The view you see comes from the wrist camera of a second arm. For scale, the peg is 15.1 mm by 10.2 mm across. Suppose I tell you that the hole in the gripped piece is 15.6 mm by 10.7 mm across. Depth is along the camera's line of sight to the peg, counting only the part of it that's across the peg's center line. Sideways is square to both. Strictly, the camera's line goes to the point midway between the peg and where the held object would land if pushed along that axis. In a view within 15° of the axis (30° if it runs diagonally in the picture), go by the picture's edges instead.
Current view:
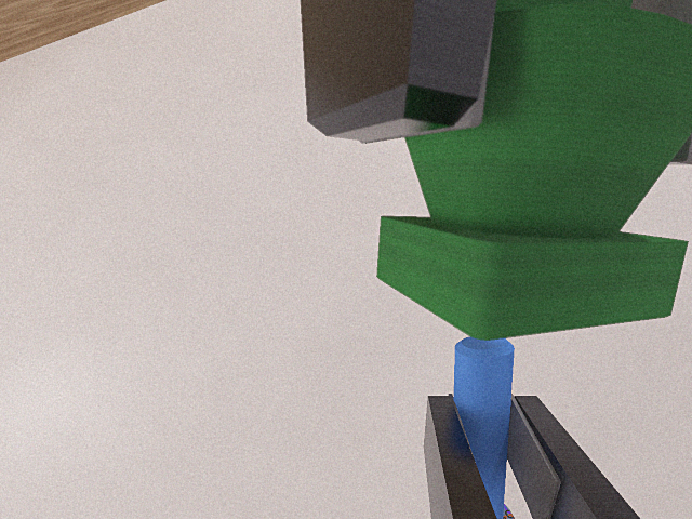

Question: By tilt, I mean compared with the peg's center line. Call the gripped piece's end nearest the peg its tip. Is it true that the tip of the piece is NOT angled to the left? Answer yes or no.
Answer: no
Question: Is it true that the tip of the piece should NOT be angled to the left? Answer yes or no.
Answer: yes
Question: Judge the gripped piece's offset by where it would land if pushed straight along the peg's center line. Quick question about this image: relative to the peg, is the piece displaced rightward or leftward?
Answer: It's displaced rightward.
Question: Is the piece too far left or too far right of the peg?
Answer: right
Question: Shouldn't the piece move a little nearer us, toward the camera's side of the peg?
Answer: No
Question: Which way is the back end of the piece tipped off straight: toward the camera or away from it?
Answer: The back end is tipped away from the camera.
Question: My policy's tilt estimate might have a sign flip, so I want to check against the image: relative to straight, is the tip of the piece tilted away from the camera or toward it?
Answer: The tip is tilted toward the camera.
